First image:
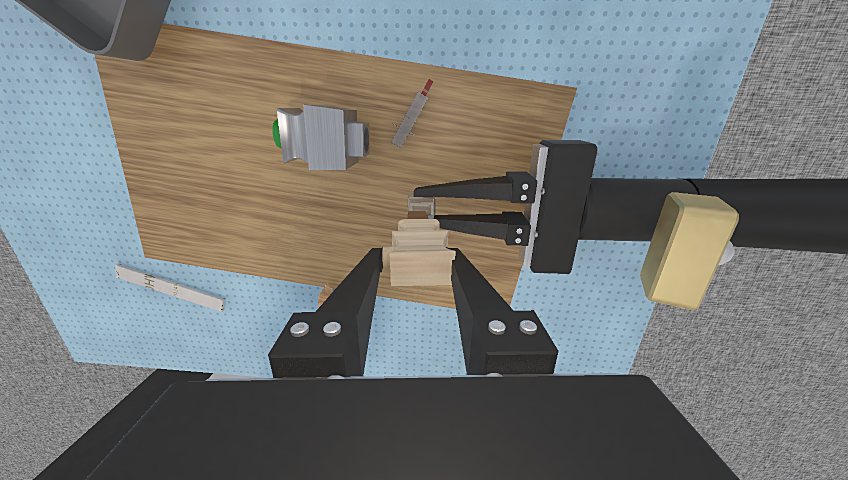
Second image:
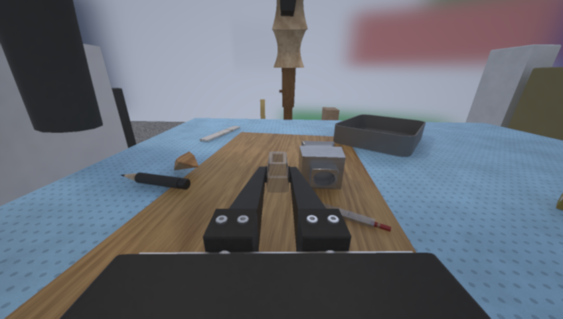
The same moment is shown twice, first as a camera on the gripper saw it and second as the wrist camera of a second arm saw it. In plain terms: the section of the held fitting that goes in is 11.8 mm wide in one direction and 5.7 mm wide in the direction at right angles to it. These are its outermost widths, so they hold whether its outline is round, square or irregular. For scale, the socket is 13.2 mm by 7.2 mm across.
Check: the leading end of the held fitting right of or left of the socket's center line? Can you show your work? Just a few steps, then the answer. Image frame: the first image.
Leading end at (416, 214), socket at (421, 210)
Gap along the axis ≈ 28.4 mm
Pushed straight in, it lands at (416, 202)
Its miss has a component of 4.7 px left
Scale that way ≈ 1.3 px/mm
Offset = 4.7 / 1.3 = 3.6 mm
=> left
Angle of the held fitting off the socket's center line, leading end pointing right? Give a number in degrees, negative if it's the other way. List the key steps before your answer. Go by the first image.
Leading end at (416, 214)
50 mm back along its center line: (420, 246)
If it were straight, that would be at (416, 245)
The difference has a component of 3.3 px right
At about 1.88 px/mm, that's 3.3 / 1.88 = 1.8 mm
Its back end leans asin(1.8 / 50) = 2° that way, so its leading end points left
=> -2
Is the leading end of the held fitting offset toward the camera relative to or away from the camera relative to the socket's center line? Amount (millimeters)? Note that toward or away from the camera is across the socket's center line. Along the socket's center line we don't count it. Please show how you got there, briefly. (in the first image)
The first image: leading end at (416, 214), socket at (421, 210)
The second image: leading end at (287, 117), socket at (277, 157)
Let g be the gap along the axis, d the offset away from the first image's camera, and s the offset to the right in the first image
s ≈ -3.6 mm
In the first image it looks 2.5 mm out along the axis: 0.31 g + 0.95 d + 0.02 s = 2.5
In the second image it looks 27.1 mm out along the axis: 0.89 g - 0.01 d - 0.45 s = 27.1
Solving: g = 28.6 mm, d = -6.6 mm
=> toward, 6.6 mm
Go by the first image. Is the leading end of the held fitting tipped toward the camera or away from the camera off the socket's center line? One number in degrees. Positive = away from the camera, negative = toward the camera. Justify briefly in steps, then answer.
If it were straight, the held fitting would be seen about 19° from end-on
It's seen about 20° from end-on
Its back end leans 20 - 19 = 1° away from the camera, so its leading end points toward the camera
=> -1
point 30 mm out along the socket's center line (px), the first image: (422, 224)
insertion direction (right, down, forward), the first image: [-0.02, -0.40, 0.92]
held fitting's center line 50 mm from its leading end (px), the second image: (288, 30)
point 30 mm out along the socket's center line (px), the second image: (277, 116)
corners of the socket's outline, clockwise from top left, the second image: (273, 153), (282, 153), (282, 161), (272, 161)
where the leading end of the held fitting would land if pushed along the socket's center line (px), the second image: (286, 155)
